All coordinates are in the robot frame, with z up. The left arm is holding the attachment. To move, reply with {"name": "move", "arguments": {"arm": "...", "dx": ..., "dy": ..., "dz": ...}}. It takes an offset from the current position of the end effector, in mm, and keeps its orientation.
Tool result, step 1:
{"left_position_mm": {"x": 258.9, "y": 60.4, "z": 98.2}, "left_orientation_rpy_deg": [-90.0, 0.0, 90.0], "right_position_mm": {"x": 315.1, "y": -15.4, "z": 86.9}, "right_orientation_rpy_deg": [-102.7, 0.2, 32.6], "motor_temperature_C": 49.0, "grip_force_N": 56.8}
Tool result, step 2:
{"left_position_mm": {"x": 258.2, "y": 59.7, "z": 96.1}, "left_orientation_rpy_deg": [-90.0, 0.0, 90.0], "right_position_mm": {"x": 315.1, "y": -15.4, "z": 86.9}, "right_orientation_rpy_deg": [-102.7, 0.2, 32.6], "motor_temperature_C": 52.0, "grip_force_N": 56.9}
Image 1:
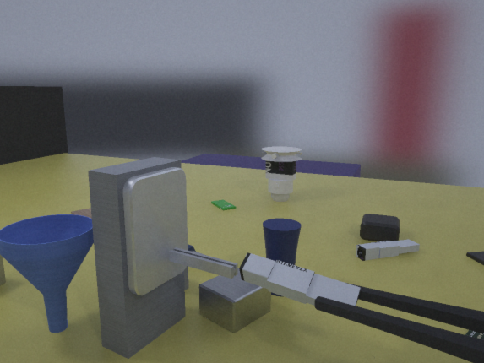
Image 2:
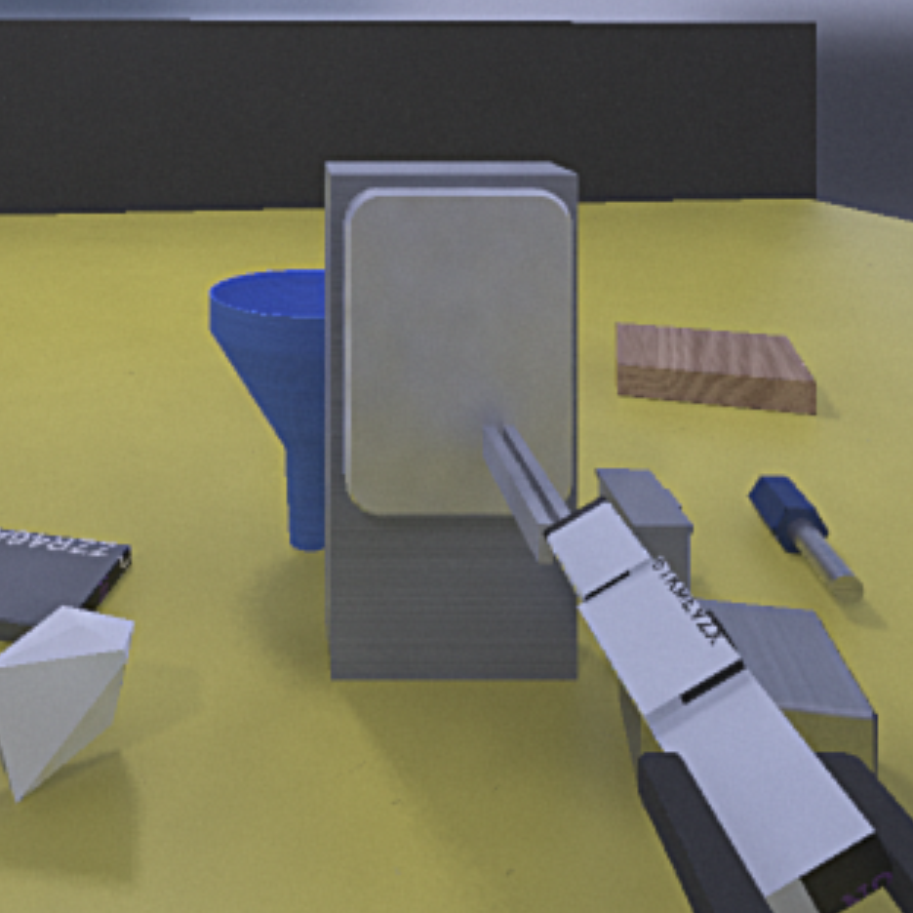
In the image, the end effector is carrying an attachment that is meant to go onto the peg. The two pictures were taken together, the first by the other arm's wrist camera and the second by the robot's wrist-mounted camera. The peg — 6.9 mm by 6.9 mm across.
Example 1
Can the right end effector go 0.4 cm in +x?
{"name": "move", "arguments": {"arm": "right", "dx": 4.0, "dy": 0.0, "dz": 0.0}}
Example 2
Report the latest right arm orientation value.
[-102.7, 0.2, 32.6]
